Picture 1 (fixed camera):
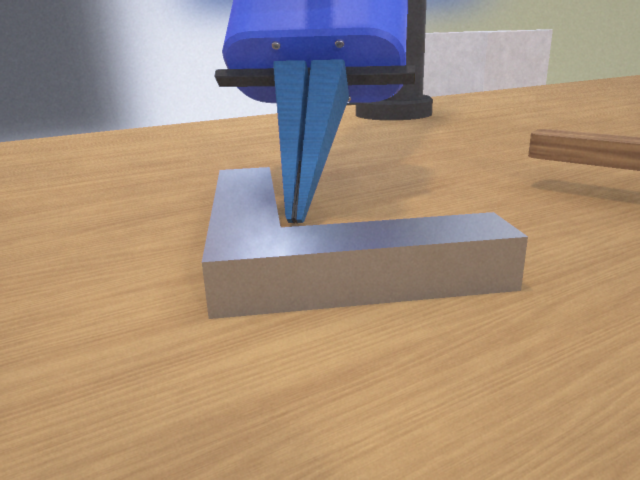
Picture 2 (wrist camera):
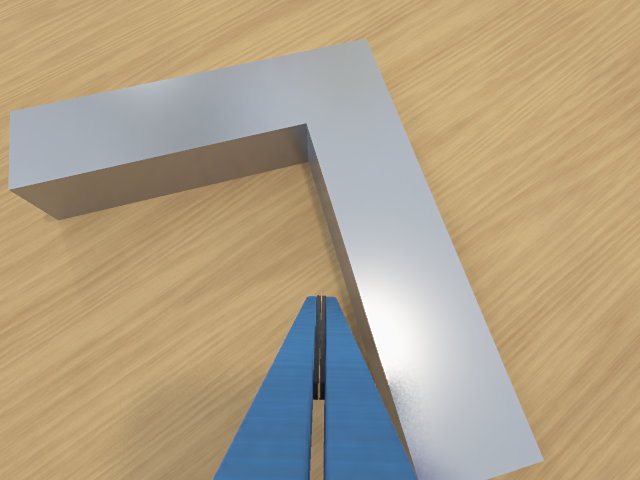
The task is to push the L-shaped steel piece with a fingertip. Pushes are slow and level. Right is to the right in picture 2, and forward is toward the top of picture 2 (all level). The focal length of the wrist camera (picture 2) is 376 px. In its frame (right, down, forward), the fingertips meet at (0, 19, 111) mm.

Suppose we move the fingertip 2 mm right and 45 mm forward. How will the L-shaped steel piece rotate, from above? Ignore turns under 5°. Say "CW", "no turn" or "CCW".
CCW

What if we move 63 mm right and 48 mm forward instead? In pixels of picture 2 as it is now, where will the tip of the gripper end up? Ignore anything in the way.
(506, 163)

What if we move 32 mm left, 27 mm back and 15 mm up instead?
(185, 407)

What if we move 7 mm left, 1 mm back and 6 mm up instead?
(296, 303)

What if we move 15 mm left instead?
(271, 302)
